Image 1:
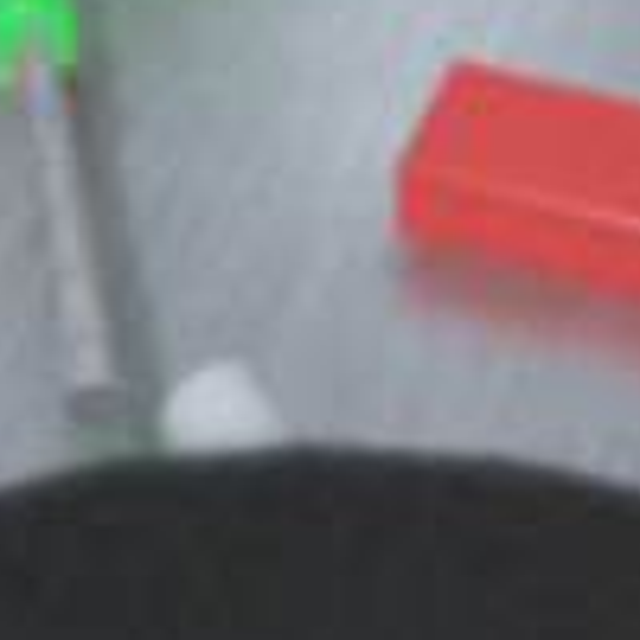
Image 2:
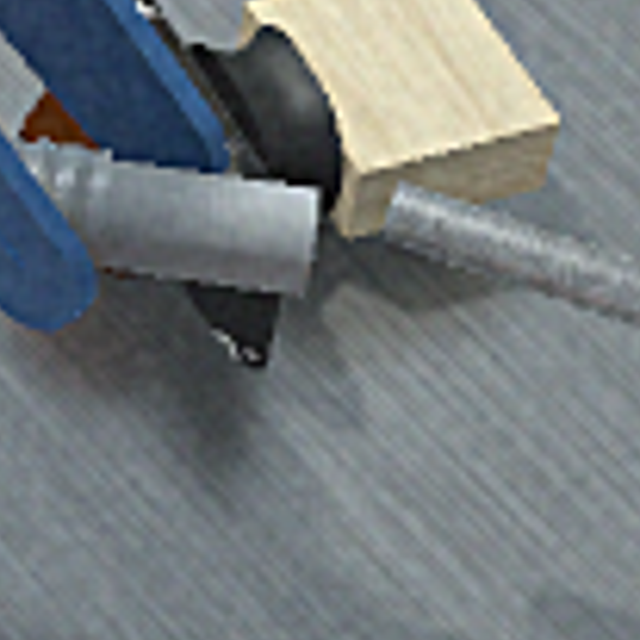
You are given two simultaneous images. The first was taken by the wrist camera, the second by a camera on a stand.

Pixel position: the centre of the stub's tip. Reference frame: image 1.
[94, 404]

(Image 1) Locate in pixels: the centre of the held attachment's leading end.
[210, 403]

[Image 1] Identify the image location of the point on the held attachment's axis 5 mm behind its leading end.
[232, 435]

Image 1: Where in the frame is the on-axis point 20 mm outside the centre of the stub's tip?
[123, 551]

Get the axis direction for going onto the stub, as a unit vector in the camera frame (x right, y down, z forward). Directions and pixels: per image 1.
[-0.27, -0.71, 0.65]

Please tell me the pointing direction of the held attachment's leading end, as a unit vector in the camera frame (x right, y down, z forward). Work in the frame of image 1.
[-0.52, -0.63, 0.58]

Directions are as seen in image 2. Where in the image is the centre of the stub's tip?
[391, 210]

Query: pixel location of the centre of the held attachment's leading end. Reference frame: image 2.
[311, 243]

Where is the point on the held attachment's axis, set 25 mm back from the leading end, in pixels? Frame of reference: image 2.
[88, 210]

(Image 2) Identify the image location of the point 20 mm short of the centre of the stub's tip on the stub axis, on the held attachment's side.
[226, 153]

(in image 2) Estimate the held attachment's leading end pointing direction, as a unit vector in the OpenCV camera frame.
[0.98, 0.15, -0.09]

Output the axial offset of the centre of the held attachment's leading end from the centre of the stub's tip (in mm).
5.8 mm

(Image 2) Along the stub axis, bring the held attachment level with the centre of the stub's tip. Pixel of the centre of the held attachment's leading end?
[361, 260]

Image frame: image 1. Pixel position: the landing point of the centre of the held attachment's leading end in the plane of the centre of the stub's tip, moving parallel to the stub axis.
[200, 363]

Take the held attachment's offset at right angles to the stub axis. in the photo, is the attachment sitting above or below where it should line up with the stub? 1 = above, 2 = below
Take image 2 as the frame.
2

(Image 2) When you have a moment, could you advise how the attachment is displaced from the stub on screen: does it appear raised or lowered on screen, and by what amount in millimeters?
Lowered, 6.4 mm

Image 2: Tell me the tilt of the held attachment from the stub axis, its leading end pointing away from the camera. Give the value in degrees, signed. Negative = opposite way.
12

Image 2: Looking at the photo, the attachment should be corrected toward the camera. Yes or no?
No

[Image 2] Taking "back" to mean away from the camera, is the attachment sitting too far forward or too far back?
too far forward

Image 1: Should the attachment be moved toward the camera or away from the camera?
away from the camera

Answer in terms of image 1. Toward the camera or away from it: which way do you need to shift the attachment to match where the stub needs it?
Away
